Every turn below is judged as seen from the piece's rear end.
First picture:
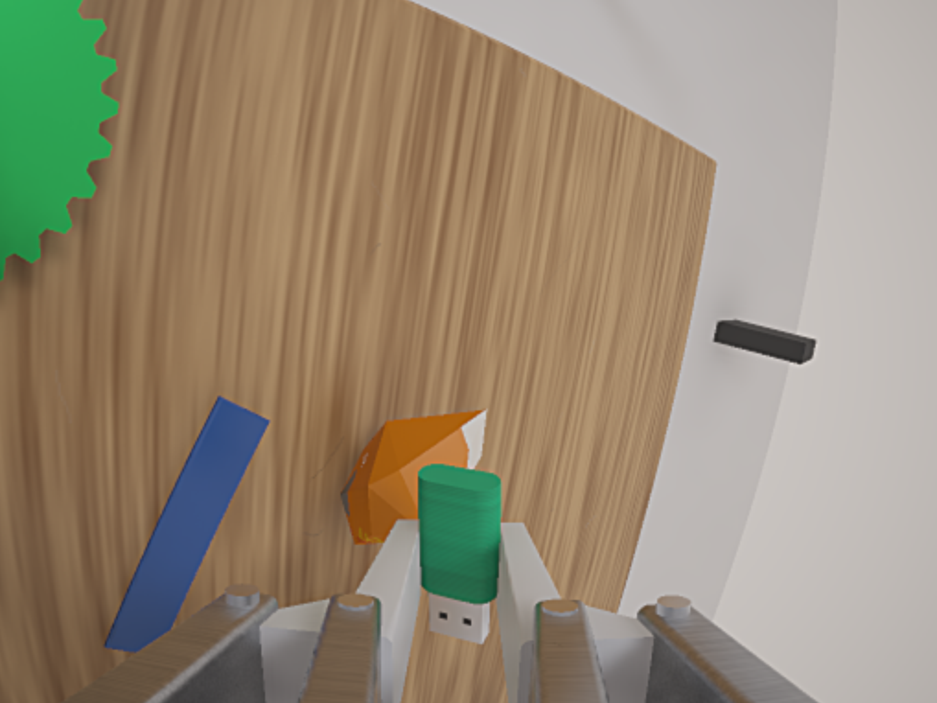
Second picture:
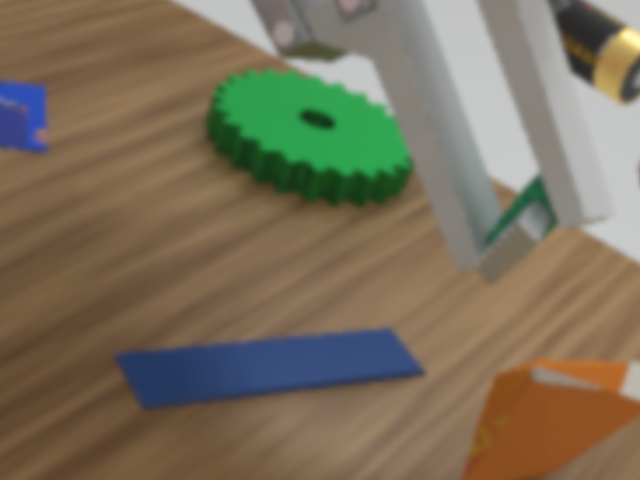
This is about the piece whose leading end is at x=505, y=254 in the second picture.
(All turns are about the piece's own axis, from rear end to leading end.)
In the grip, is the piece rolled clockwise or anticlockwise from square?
clockwise
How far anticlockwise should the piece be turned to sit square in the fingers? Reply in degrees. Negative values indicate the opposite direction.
+20
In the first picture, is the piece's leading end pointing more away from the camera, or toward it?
away
